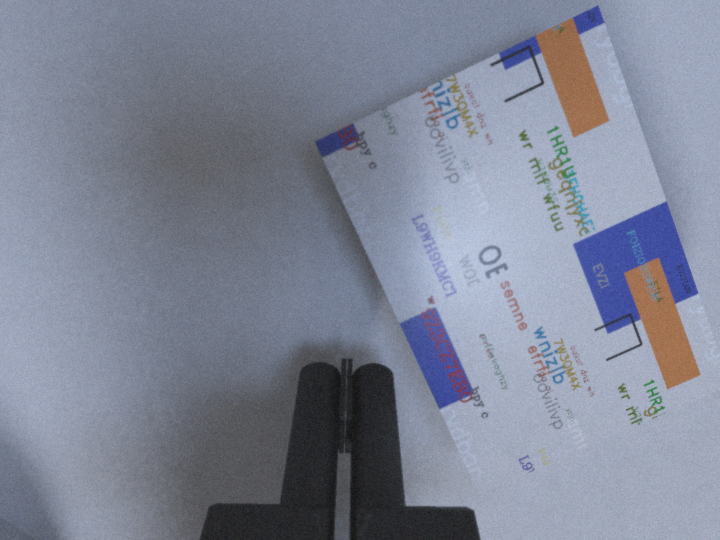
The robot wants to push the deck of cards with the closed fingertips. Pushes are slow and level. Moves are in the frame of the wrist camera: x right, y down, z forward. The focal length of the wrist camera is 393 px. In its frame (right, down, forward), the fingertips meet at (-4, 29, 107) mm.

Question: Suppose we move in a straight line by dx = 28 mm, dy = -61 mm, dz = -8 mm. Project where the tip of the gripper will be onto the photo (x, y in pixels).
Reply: (457, 142)

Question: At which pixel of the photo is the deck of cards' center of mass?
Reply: (516, 264)

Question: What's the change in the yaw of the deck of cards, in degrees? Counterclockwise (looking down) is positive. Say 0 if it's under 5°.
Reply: -36

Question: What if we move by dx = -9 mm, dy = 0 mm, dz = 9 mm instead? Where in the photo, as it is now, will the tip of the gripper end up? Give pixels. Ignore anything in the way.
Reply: (315, 367)

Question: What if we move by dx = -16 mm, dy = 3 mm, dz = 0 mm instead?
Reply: (286, 385)
